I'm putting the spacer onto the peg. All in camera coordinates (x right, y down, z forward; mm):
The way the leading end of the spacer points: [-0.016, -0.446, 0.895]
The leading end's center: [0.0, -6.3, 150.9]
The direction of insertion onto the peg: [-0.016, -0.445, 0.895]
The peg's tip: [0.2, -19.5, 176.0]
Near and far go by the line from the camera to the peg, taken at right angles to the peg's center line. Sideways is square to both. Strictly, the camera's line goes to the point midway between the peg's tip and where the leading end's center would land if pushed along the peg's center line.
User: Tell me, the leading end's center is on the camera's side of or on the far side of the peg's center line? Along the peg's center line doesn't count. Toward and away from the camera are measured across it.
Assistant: Far side

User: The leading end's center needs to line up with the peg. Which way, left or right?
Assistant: Right

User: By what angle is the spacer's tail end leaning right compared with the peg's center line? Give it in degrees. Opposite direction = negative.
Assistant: 0
